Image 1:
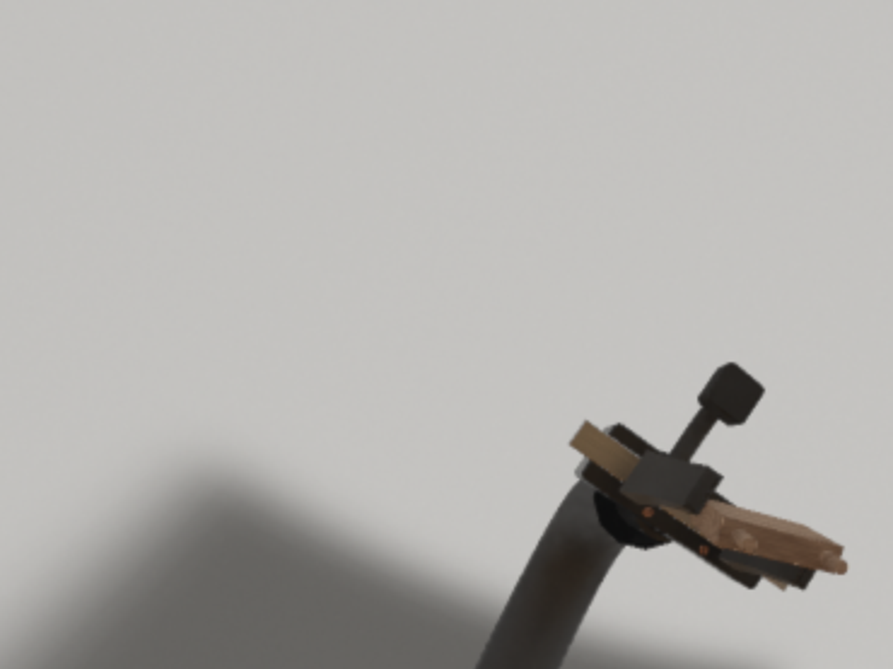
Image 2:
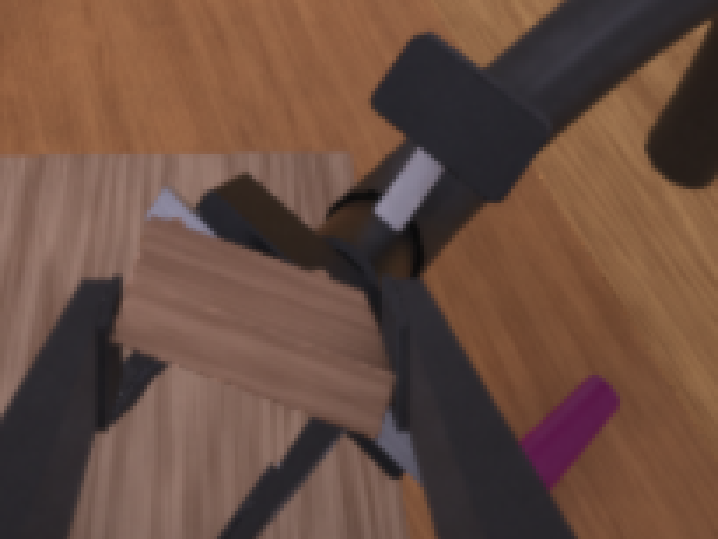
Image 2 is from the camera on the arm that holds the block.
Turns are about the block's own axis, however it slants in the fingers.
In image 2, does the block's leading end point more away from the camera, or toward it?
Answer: Away

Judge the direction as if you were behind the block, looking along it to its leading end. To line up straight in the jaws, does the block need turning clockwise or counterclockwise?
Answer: Counterclockwise

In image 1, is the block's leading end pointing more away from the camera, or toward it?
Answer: Toward

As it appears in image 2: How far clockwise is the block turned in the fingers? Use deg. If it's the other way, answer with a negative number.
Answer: 19.7

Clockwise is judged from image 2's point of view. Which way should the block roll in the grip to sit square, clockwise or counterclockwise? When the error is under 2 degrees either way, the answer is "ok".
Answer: Counterclockwise
